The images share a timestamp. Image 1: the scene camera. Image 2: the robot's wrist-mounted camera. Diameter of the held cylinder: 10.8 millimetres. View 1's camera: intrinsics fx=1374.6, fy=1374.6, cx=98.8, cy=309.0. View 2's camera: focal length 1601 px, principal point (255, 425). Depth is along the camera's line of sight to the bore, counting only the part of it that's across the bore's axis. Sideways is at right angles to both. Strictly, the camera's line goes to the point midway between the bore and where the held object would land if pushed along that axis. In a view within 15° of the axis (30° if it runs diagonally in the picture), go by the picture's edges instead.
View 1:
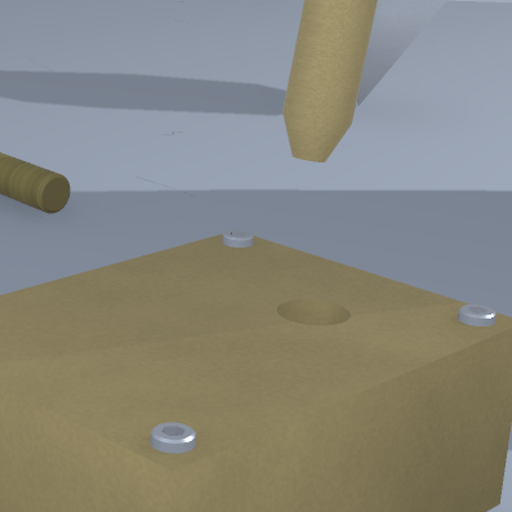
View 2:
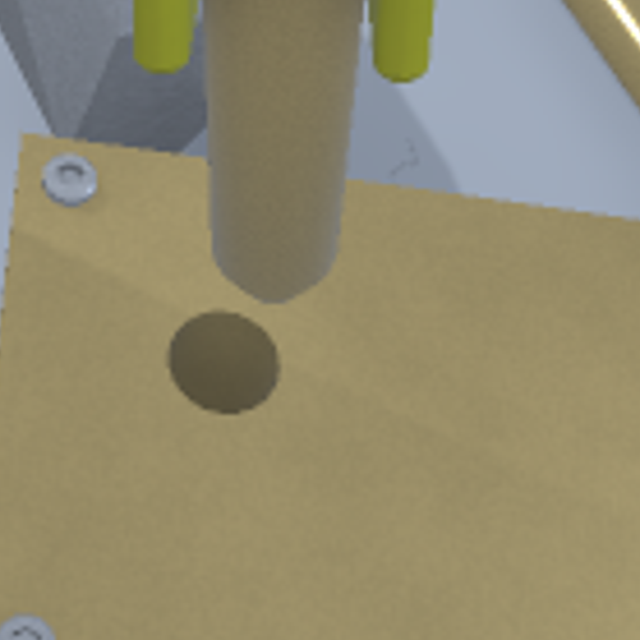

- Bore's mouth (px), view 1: (313, 312)
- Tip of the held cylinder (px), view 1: (308, 159)
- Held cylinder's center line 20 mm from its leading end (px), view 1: (335, 28)
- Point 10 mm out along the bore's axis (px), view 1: (318, 252)
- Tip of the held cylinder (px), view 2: (273, 278)
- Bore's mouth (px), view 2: (224, 361)
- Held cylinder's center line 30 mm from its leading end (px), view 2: (280, 72)
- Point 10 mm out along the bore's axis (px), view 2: (242, 318)
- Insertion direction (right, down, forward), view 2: [-0.20, 0.39, 0.90]
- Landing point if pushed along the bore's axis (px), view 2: (223, 391)
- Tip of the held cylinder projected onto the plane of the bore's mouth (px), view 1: (296, 306)

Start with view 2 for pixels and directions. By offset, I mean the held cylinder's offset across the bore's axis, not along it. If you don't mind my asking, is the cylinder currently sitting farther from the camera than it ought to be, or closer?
closer

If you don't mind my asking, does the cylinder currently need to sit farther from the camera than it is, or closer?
farther

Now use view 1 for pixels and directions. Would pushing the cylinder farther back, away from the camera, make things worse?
Yes
